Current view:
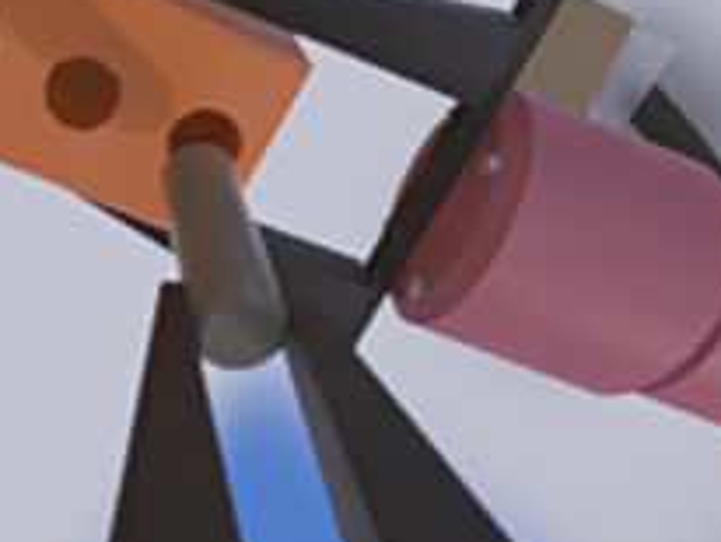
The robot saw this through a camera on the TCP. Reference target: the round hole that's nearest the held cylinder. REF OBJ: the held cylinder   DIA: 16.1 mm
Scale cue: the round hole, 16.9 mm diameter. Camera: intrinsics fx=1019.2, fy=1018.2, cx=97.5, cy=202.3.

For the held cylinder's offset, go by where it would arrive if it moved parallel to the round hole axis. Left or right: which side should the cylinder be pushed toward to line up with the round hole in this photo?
right
